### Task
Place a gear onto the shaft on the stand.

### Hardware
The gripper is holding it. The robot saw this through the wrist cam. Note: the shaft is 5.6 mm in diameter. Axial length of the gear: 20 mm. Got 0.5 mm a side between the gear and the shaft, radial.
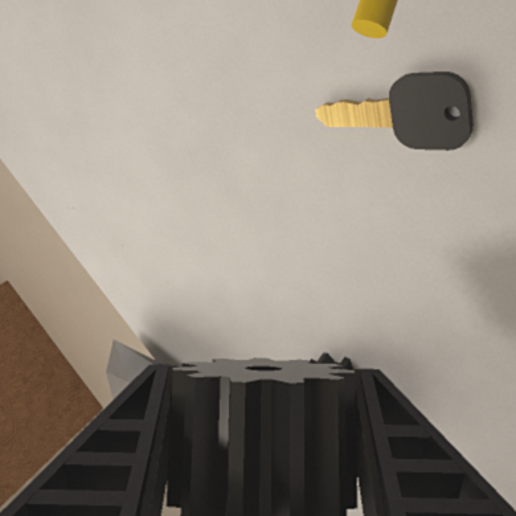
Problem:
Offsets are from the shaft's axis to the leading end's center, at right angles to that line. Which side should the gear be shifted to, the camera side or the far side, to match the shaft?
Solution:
The camera side, 27.5 mm.
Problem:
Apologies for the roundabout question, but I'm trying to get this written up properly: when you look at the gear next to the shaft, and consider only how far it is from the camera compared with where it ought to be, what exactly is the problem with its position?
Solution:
It's too far from the camera
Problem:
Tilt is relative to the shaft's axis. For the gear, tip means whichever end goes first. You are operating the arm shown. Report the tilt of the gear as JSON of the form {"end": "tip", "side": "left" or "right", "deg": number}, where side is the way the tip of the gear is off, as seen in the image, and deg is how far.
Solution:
{"end": "tip", "side": "left", "deg": 18.6}
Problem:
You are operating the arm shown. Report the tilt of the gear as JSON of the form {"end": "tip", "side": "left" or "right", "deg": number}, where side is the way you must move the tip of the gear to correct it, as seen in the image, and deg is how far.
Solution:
{"end": "tip", "side": "right", "deg": 18.6}
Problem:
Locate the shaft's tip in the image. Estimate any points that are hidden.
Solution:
(368, 29)
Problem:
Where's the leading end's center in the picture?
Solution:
(263, 368)
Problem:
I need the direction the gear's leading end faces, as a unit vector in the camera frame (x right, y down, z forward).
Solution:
[0.02, -0.96, 0.26]
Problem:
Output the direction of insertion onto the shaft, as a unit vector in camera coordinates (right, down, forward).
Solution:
[0.34, -0.91, 0.23]
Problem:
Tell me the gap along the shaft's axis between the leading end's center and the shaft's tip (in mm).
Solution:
54.5 mm
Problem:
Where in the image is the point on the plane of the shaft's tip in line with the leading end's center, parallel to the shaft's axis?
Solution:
(355, 89)
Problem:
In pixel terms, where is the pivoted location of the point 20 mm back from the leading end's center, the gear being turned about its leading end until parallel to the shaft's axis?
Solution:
(223, 488)
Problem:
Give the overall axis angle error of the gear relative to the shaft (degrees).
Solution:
18.6°
